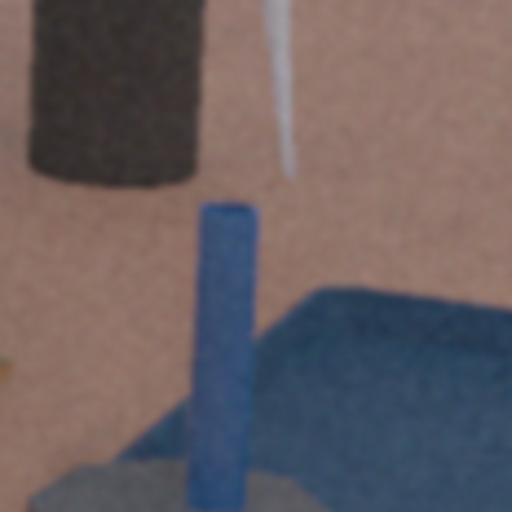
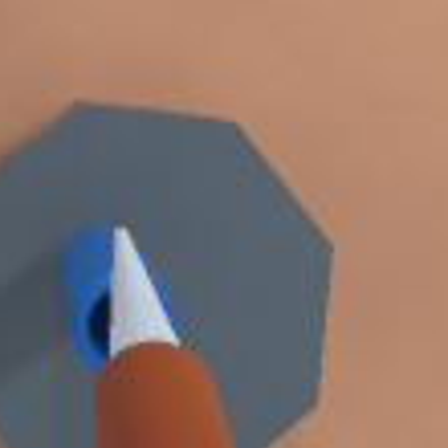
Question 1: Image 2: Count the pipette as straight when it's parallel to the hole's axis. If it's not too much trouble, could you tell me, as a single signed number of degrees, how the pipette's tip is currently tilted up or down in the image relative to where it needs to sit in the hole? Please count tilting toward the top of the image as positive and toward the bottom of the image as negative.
+8°
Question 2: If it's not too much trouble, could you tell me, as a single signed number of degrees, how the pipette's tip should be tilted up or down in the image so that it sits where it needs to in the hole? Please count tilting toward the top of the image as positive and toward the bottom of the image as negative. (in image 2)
-8°
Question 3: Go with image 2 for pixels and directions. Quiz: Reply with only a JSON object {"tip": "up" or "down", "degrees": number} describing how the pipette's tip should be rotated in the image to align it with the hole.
{"tip": "down", "degrees": 8}
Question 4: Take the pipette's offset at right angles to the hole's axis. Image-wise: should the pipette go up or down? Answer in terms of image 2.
Down
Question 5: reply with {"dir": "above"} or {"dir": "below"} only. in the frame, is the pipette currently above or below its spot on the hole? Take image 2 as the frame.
{"dir": "above"}
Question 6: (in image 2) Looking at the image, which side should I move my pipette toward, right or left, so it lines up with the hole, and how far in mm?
Right, 1 mm
